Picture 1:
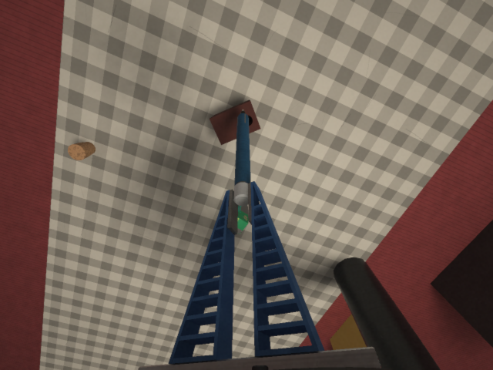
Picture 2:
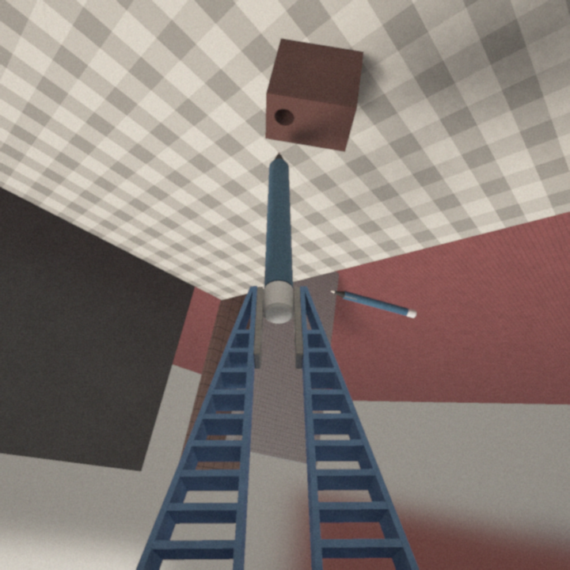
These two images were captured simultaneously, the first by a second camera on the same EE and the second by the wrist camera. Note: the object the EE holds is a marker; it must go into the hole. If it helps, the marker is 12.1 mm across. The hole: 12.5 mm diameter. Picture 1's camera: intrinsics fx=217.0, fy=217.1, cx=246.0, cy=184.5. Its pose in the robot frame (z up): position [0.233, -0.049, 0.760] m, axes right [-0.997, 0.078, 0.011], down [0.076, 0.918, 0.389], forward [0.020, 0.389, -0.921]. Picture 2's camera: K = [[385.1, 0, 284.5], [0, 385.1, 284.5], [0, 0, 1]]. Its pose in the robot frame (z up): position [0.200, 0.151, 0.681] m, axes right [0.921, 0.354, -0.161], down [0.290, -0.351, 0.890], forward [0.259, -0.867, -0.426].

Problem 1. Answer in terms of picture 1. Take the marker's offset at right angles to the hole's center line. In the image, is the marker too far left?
Yes
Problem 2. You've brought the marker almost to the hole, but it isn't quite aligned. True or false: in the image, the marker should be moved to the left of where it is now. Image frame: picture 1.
False
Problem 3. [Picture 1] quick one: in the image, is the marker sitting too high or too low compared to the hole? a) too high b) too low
a
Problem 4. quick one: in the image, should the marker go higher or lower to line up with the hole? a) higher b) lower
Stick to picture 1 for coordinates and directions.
b
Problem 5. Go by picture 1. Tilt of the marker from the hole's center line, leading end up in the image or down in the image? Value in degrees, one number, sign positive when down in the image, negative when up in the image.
-22
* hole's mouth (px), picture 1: [247, 120]
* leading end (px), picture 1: [243, 109]
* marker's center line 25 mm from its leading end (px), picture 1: [242, 121]
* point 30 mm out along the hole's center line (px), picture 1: [247, 124]
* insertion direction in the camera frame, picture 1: [-0.01, -0.39, 0.92]
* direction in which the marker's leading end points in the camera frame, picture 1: [-0.01, -0.70, 0.71]
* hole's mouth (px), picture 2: [284, 117]
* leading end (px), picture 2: [279, 152]
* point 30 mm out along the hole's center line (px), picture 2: [276, 153]
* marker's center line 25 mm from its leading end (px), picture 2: [278, 172]
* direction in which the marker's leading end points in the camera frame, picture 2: [-0.01, -0.70, 0.71]
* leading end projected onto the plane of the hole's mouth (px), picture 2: [282, 135]
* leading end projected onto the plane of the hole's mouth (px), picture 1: [243, 109]
